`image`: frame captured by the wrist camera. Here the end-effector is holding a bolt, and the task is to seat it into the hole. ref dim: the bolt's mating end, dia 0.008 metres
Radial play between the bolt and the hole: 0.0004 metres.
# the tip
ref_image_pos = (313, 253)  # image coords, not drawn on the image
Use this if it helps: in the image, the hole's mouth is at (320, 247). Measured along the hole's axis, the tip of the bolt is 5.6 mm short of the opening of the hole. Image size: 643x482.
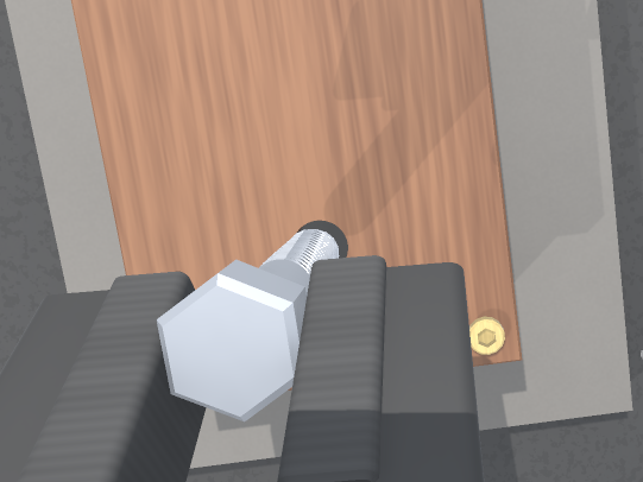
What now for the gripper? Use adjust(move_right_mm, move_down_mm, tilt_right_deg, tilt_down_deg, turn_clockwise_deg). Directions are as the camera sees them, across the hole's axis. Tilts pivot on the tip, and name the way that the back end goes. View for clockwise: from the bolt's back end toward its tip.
adjust(0.0, 0.3, 0, 0, 0)

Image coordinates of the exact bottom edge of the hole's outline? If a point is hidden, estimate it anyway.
(321, 274)

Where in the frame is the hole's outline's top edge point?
(319, 220)

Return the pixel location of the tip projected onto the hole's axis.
(313, 255)

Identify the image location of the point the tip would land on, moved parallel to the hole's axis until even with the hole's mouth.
(320, 245)

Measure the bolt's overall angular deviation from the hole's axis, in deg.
0
